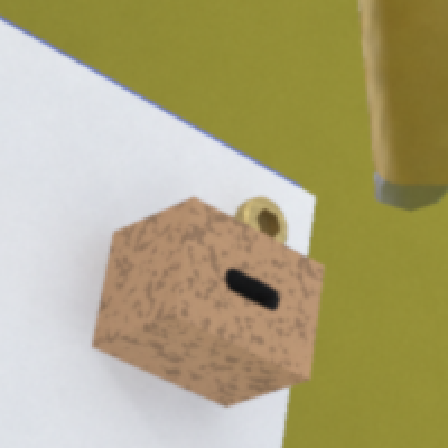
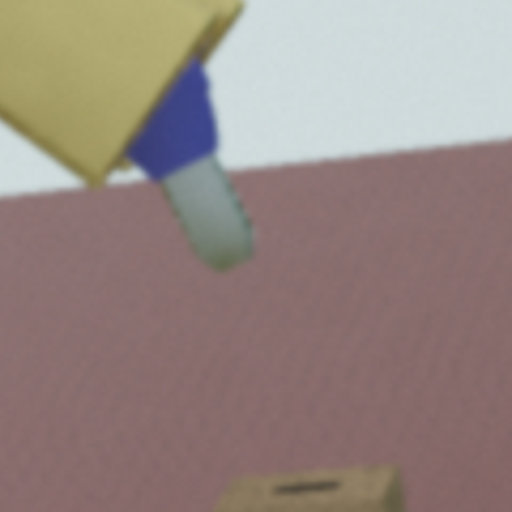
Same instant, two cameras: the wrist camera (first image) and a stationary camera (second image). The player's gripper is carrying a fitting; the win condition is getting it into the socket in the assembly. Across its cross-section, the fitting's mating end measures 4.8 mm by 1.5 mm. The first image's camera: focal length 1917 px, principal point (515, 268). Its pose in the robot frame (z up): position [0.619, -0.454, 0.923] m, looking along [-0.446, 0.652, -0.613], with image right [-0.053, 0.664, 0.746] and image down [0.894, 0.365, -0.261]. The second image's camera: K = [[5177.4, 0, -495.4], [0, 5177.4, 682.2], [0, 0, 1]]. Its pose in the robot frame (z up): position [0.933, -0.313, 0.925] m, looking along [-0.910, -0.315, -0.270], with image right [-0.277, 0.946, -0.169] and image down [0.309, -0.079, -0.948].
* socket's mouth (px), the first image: (252, 289)
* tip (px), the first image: (395, 201)
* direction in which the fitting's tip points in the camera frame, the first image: [-0.47, 0.47, 0.75]
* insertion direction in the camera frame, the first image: [-0.75, 0.26, 0.61]
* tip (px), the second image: (236, 265)
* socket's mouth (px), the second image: (306, 487)
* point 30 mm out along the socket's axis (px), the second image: (254, 94)
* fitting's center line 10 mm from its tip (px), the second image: (175, 144)
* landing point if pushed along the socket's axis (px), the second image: (267, 490)
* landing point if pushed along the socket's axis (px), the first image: (220, 271)
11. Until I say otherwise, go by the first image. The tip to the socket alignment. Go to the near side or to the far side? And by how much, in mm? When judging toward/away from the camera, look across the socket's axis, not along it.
far side, 2.2 mm
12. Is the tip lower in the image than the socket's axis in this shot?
no
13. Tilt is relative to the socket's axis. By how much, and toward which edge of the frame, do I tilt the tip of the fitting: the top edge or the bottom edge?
17° toward the top edge
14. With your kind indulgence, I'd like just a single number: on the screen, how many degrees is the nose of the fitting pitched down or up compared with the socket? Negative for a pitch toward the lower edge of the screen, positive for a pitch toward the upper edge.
-17°
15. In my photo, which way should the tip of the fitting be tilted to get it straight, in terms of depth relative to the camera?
Toward the camera
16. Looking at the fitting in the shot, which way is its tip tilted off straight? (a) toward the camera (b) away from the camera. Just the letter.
b
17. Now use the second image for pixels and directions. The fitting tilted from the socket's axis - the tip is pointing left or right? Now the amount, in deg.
right, 19 degrees
